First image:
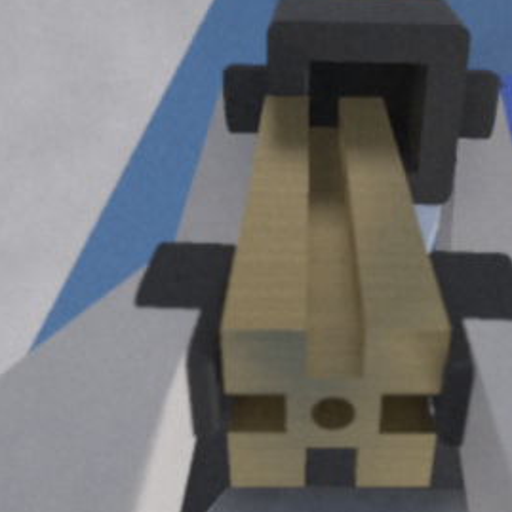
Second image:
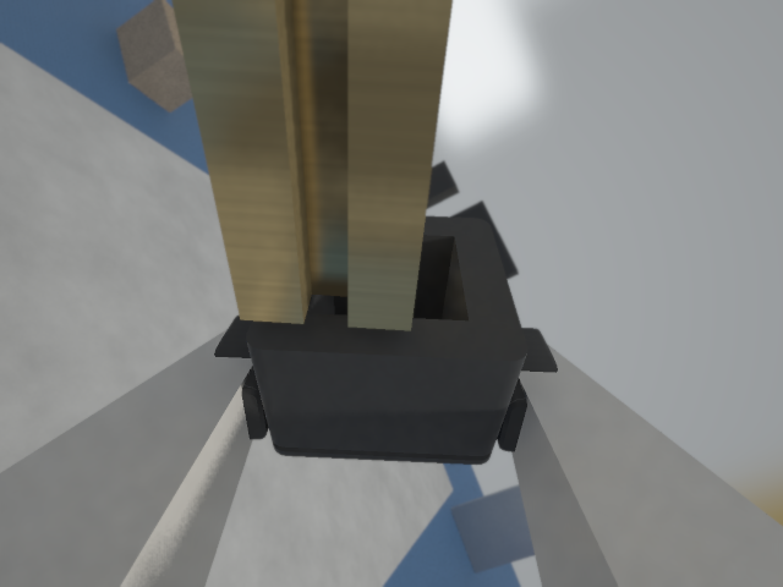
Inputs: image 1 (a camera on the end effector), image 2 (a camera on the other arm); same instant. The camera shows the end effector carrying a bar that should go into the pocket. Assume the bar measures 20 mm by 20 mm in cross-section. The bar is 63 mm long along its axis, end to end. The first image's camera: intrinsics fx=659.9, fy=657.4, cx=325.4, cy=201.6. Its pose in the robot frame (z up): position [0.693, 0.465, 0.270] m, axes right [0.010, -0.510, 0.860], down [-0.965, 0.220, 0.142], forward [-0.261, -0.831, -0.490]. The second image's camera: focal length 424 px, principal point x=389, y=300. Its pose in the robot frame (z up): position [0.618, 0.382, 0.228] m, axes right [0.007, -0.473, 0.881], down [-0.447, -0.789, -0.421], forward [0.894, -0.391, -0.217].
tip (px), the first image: x=322, y=150
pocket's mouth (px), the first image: x=364, y=119
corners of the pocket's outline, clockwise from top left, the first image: x=306, y=60, x=428, y=63, x=417, y=173, x=305, y=170
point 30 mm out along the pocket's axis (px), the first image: x=374, y=198
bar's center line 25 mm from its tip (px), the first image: x=325, y=218
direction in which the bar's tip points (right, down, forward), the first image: [-0.02, -0.46, 0.89]
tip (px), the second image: x=336, y=275
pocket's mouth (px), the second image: x=390, y=269
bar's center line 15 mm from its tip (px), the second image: x=334, y=168
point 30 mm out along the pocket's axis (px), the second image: x=401, y=33
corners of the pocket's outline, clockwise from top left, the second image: x=329, y=230, x=454, y=236, x=468, y=320, x=307, y=313
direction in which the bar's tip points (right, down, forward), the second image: [-0.06, 0.77, 0.63]
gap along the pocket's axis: 2.4 mm
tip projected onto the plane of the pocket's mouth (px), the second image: x=337, y=289
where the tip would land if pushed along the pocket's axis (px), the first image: x=322, y=145
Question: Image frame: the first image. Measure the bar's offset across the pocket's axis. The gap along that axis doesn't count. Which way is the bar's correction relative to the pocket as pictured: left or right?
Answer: Right
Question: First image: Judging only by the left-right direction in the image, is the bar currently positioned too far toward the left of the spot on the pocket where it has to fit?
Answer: Yes
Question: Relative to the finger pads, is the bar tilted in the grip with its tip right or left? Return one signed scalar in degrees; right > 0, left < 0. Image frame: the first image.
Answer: -3
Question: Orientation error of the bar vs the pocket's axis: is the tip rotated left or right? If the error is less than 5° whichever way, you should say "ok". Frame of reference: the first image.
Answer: ok
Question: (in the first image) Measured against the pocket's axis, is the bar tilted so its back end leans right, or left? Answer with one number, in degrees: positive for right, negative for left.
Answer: 1
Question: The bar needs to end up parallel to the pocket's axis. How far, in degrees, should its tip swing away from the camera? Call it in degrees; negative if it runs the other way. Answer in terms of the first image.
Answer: -1
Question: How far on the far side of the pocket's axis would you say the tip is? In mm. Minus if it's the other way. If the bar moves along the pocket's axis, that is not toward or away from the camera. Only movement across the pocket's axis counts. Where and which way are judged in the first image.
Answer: 4.6
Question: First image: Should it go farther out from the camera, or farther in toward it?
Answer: Farther in toward the camera, 4.6 mm.
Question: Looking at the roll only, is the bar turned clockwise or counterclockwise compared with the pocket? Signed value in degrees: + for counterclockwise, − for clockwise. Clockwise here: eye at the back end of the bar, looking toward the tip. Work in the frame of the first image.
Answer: 0
